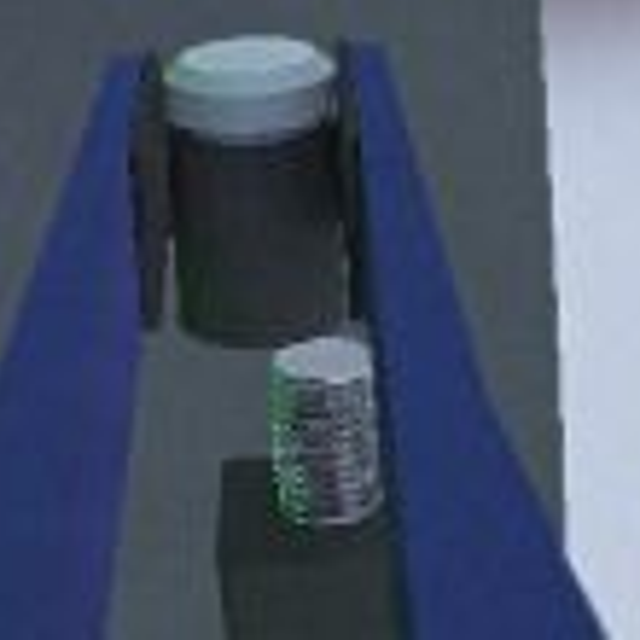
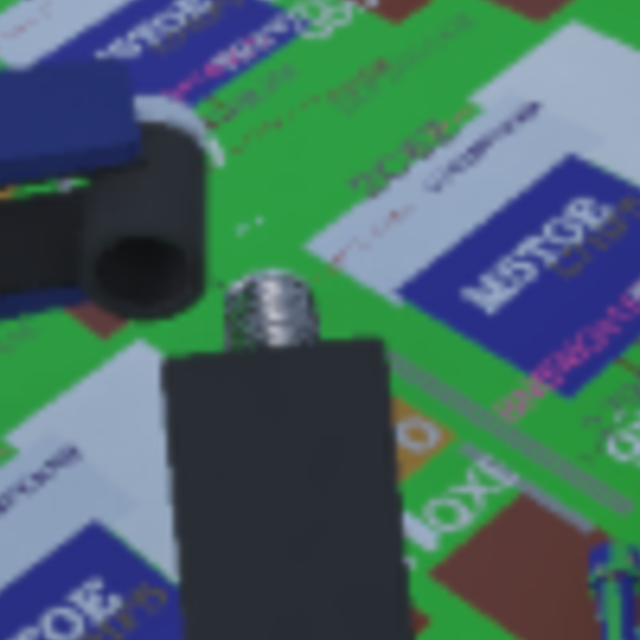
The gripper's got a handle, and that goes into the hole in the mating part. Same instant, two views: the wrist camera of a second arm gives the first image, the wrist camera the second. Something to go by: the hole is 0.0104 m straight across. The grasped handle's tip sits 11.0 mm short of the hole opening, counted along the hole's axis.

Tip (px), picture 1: (322, 358)
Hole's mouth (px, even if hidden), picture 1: (262, 316)
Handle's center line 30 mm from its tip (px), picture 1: (334, 602)
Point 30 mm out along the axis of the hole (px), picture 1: (277, 594)
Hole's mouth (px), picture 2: (143, 275)
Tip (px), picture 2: (269, 302)
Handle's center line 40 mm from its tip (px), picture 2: (297, 605)
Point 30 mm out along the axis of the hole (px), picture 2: (136, 479)
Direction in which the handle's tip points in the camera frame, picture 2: [-0.06, -0.59, 0.81]
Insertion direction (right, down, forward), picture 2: [-0.02, -0.60, 0.80]
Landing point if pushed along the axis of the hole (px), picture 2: (267, 232)
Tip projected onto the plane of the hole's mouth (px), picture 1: (317, 256)

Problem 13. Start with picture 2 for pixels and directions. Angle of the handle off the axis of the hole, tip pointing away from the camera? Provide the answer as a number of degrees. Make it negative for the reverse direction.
0

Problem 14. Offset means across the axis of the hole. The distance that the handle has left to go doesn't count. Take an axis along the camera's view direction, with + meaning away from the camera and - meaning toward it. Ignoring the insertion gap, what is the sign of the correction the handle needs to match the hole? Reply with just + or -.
+

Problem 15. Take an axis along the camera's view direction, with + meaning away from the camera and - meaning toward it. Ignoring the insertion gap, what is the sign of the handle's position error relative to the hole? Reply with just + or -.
-

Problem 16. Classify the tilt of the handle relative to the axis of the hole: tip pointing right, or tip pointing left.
Left

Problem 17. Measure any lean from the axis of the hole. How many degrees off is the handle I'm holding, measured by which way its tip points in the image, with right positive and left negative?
-2°
